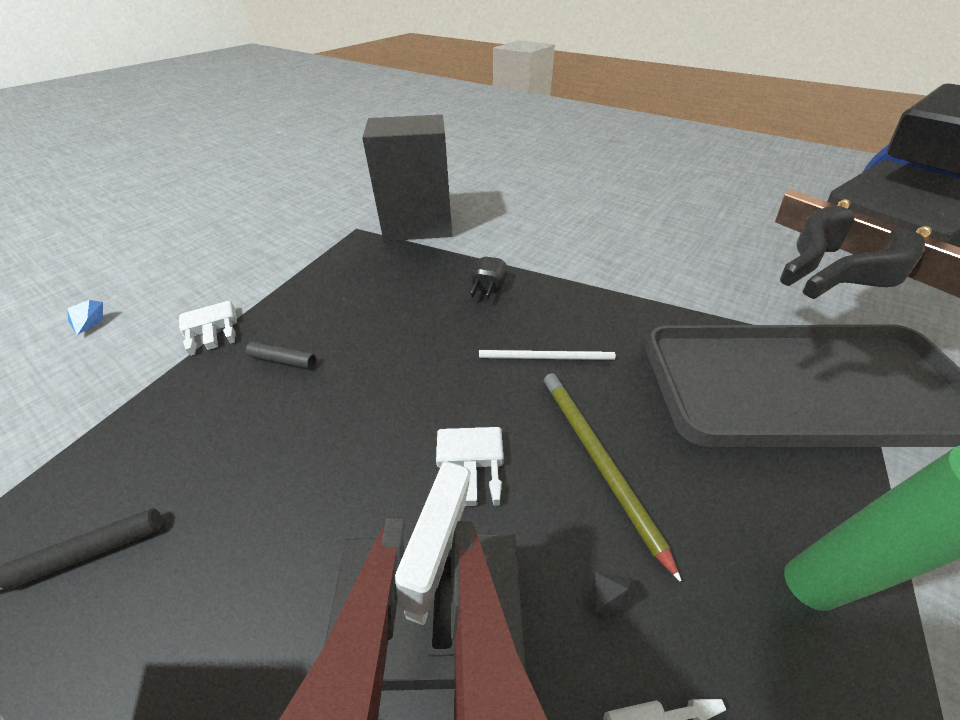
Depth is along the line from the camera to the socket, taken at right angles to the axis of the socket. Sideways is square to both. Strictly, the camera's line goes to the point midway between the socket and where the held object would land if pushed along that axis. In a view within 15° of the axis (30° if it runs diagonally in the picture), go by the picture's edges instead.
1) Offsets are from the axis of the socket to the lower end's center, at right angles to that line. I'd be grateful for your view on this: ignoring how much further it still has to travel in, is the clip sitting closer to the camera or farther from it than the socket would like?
farther
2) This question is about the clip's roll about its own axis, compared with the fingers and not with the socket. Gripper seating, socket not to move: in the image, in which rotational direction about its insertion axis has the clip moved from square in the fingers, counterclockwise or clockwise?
Clockwise
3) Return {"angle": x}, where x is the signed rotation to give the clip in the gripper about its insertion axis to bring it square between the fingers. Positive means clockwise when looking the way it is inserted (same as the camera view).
{"angle": -18}
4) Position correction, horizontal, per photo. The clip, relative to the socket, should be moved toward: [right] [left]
Right
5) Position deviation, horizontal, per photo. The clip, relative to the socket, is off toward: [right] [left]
Left
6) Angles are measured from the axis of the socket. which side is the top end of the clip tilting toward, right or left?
right
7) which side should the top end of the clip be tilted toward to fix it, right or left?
left
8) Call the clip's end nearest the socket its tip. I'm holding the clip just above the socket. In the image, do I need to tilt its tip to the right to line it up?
Yes
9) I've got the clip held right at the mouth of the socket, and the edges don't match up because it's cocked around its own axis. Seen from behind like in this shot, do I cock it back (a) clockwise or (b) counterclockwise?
b
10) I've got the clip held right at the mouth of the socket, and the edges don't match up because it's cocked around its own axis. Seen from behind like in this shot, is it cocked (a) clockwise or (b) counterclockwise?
a
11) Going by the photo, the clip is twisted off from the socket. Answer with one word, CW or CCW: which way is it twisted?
CW
